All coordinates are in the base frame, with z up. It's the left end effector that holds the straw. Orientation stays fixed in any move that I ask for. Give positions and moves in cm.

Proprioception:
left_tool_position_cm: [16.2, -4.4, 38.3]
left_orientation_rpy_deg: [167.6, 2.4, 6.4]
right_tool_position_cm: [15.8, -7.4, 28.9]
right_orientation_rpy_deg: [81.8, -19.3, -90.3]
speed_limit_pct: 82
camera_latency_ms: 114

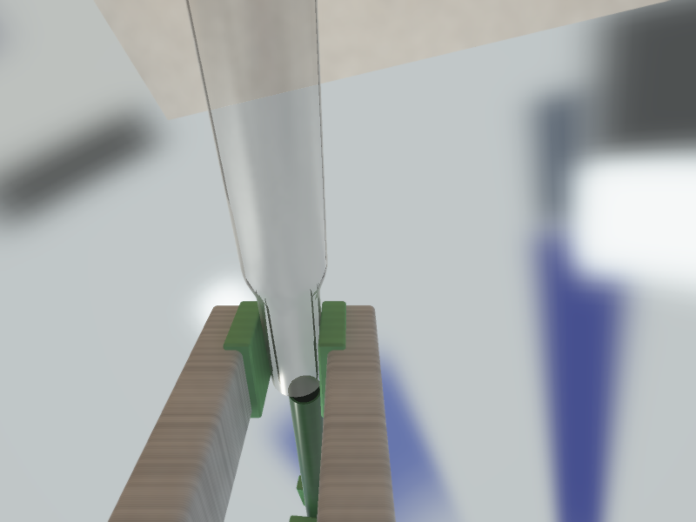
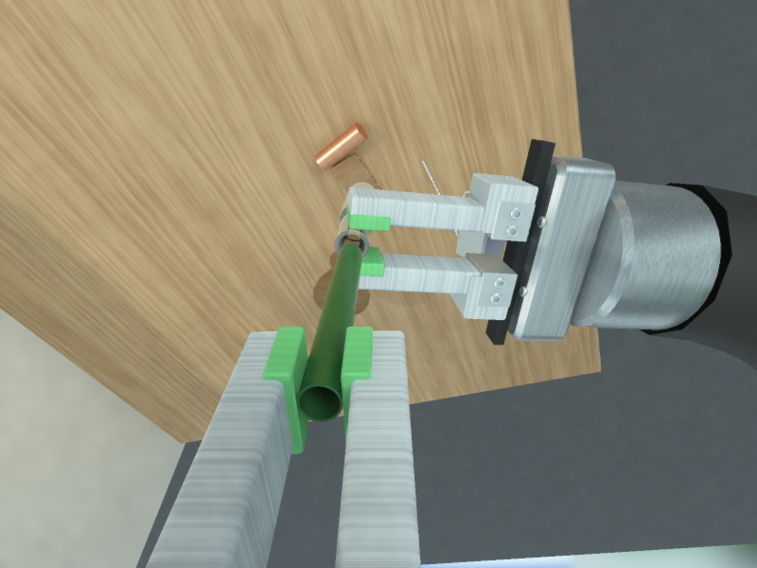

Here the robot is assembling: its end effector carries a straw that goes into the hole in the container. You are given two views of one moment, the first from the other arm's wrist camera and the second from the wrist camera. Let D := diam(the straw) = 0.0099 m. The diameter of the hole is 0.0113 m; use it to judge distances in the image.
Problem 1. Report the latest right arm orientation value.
[81.8, -19.3, -90.3]

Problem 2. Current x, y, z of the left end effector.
[16.2, -4.4, 38.3]

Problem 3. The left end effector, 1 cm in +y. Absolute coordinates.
[16.2, -3.4, 38.3]
